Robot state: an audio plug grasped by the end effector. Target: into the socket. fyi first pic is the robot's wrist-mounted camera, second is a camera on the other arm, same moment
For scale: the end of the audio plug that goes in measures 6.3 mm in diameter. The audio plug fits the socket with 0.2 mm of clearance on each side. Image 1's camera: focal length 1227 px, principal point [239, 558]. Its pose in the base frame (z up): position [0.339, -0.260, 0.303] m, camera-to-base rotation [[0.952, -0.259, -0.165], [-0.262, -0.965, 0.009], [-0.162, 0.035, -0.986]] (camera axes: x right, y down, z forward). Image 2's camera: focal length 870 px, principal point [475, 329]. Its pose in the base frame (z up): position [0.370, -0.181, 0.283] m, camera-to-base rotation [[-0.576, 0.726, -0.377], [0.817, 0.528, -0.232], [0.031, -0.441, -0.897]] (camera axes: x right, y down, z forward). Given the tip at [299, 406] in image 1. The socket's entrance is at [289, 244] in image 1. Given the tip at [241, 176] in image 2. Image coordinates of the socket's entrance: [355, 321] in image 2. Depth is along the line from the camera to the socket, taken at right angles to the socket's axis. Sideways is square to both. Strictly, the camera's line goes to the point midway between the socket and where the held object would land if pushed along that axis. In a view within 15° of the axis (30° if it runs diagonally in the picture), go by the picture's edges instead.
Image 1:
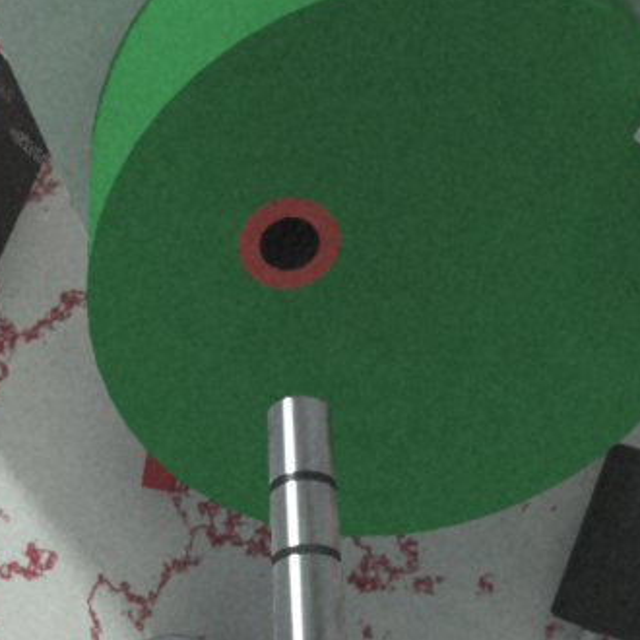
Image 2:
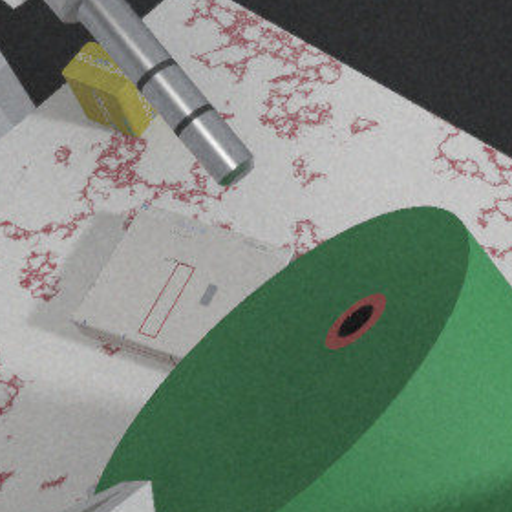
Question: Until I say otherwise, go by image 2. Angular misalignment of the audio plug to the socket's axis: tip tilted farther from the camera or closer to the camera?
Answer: closer
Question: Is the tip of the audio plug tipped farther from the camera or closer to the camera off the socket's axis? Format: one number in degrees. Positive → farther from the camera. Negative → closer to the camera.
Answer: -19
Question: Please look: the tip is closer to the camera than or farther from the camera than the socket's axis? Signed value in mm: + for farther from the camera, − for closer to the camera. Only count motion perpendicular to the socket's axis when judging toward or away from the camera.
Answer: 2
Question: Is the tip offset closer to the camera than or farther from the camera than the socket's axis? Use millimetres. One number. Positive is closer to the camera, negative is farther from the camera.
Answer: -2
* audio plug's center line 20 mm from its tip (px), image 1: [308, 593]
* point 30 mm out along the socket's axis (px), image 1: [321, 412]
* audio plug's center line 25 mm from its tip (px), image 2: [117, 28]
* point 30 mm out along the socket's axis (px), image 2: [216, 166]
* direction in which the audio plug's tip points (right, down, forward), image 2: [0.62, 0.77, 0.15]
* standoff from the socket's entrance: 27 mm
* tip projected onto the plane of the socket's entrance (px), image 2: [360, 310]
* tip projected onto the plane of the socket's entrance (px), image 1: [274, 259]
